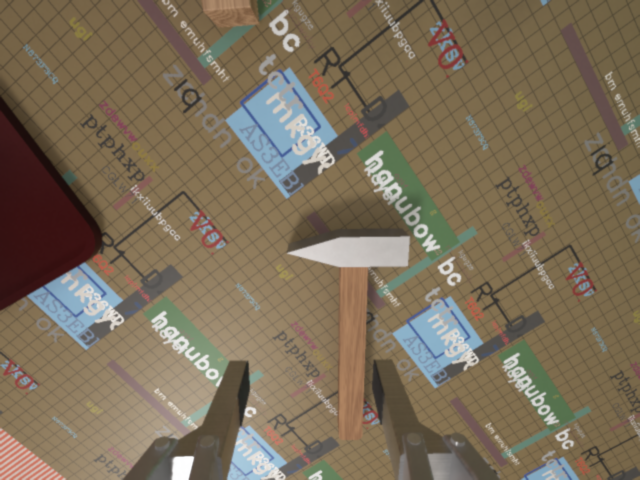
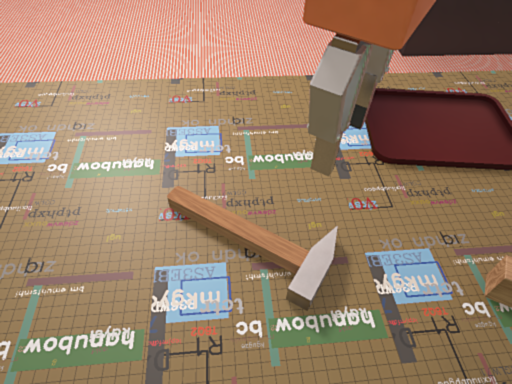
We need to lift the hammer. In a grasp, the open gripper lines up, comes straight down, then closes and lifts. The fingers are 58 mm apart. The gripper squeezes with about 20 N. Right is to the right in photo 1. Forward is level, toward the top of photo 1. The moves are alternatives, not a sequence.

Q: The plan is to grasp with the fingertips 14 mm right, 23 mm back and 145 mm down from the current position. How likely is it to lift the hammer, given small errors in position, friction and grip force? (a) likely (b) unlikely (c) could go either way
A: b

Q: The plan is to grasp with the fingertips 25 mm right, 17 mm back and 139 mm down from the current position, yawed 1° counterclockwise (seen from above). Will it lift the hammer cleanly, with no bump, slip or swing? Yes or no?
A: Yes

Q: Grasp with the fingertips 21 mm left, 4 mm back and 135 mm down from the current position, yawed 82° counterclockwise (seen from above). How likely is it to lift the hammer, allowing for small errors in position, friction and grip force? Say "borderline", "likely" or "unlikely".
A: borderline

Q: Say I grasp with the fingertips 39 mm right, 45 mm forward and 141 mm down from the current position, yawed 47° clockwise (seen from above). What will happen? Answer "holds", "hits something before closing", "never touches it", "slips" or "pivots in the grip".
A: hits something before closing

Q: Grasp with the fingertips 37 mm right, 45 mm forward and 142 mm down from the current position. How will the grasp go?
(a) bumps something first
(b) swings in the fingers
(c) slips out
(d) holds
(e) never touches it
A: e

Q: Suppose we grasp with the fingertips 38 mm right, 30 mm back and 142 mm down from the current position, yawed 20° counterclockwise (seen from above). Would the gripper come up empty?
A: No.

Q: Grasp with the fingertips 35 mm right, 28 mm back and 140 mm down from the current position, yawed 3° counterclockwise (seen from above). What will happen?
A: It's held firmly, and lifts cleanly.

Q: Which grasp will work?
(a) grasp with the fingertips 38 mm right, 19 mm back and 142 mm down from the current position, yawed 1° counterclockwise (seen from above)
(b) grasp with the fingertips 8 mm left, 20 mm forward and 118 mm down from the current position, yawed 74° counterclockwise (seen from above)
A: (a)

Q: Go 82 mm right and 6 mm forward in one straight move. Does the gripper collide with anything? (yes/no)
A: no

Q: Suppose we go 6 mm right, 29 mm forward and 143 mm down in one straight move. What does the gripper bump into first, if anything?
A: The hammer
